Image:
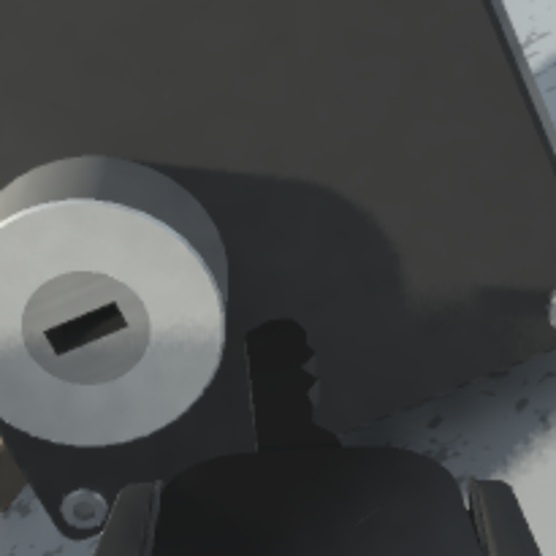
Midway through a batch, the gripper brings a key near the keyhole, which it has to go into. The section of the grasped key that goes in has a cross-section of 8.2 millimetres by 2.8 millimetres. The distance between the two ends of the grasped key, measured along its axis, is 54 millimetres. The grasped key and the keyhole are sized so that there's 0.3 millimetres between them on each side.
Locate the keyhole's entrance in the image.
[86, 328]
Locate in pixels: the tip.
[281, 330]
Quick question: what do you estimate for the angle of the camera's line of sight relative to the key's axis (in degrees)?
27
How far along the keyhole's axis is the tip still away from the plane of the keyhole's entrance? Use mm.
1.6 mm
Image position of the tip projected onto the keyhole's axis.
[84, 335]
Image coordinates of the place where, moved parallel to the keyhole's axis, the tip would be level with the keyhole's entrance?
[281, 323]
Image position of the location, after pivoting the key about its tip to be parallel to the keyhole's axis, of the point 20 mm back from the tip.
[283, 428]
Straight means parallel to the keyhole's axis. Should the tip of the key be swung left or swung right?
It should be swung right.
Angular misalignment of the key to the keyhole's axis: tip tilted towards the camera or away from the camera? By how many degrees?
2° away
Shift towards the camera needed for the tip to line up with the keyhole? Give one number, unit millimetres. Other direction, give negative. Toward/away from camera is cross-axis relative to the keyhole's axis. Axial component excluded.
-2.9
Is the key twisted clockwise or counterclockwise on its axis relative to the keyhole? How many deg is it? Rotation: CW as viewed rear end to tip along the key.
24° clockwise
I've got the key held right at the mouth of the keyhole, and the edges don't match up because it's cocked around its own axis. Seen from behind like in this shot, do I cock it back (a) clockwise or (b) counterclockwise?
b
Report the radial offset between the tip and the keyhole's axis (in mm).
21.6
